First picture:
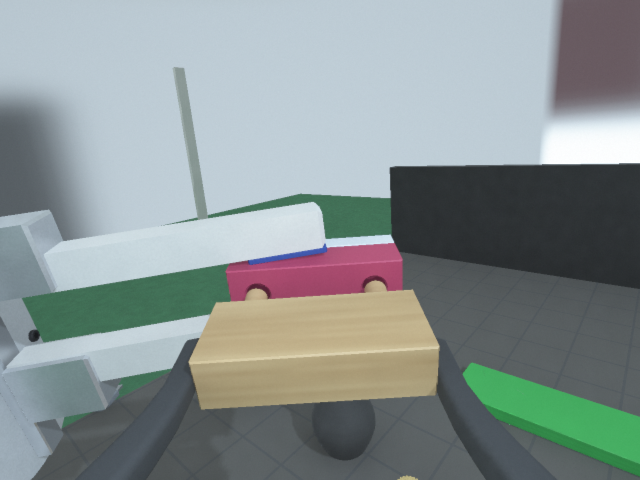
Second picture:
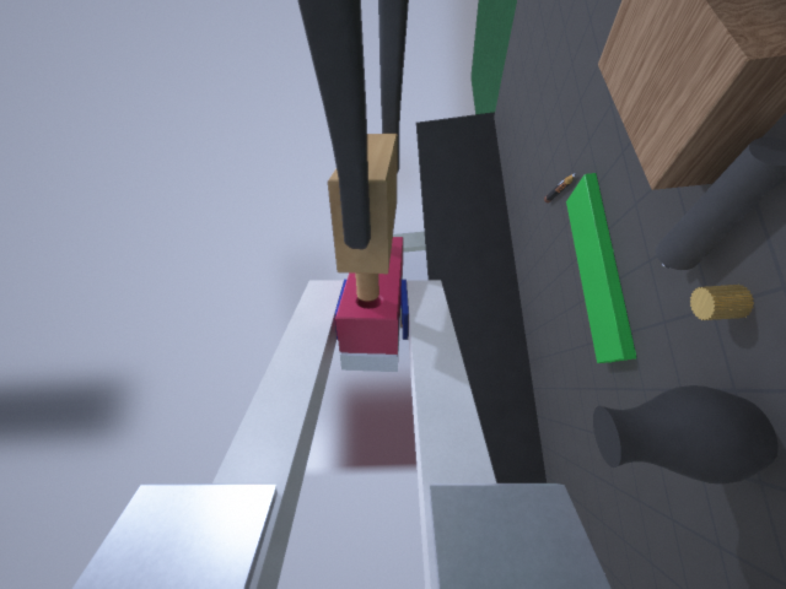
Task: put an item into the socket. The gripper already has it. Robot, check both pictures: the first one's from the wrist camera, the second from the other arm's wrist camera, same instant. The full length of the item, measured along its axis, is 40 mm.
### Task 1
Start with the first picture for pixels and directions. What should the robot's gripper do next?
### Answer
It's lined up and straight, so slide it straight in.
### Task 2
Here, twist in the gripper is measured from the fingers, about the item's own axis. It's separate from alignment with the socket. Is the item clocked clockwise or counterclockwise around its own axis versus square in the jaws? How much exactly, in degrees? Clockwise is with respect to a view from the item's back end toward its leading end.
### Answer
Counterclockwise, 4 degrees
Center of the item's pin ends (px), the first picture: [315, 293]
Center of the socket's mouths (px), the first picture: [315, 291]
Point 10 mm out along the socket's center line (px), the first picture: [315, 307]
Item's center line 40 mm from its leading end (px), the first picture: [315, 379]
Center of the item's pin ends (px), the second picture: [374, 265]
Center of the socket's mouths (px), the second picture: [375, 269]
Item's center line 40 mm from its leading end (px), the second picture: [369, 153]
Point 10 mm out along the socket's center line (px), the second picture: [374, 245]
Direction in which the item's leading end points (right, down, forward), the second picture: [0.01, 0.83, 0.56]
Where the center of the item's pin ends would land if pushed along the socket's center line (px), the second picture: [374, 269]
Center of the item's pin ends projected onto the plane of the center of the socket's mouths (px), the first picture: [315, 290]
